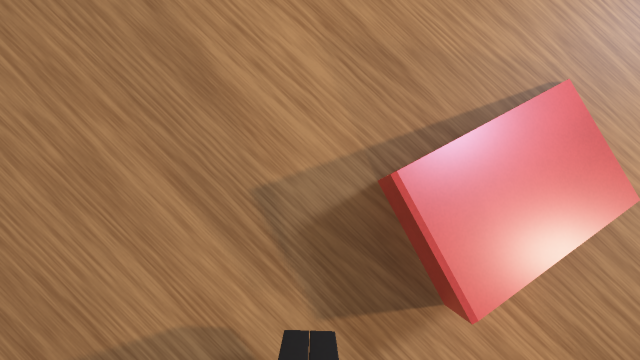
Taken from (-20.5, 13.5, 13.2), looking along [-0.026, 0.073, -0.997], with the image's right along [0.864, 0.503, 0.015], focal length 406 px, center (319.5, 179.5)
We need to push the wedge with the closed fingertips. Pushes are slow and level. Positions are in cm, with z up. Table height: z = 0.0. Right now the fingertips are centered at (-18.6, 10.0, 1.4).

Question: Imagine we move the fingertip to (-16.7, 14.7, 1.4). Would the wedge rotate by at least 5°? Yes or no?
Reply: No

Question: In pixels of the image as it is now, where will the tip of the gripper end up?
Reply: (448, 241)

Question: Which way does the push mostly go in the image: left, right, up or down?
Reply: right

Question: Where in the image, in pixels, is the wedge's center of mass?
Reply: (491, 203)

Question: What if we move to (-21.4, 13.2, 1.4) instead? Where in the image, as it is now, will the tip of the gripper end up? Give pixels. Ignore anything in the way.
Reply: (282, 204)

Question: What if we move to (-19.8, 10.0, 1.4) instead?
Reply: (273, 331)

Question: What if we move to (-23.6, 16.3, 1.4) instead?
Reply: (272, 78)
